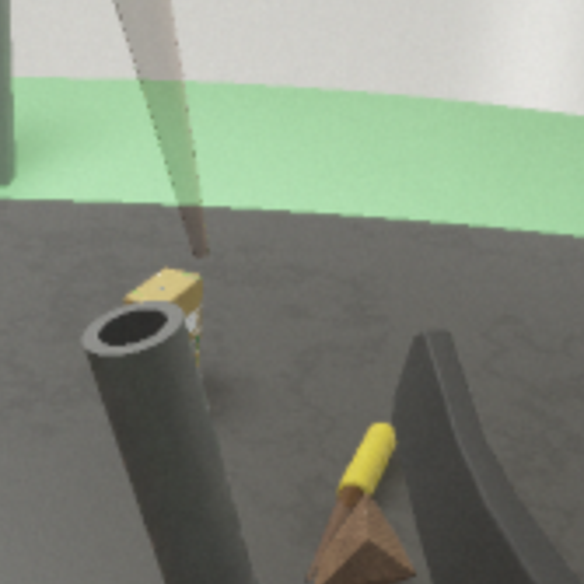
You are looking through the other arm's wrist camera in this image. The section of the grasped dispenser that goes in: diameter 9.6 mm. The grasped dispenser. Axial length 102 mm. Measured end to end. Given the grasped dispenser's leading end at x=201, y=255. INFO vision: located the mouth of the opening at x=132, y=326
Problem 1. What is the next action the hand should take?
Tilt the grasped dispenser's back end 2.7° left and 7.5° closer to the camera, pivoting on its tip. Shift the grasped dispenser 12 mm left and 28 mm farther from the camera. Then slide it straight in.
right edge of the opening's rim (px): x=167, y=316
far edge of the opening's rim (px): x=129, y=311
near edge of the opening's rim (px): x=135, y=343
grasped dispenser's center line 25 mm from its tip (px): x=154, y=47
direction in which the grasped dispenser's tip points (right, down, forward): [0.23, 0.89, 0.40]
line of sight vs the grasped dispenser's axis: 74.0°
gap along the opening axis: 20 mm
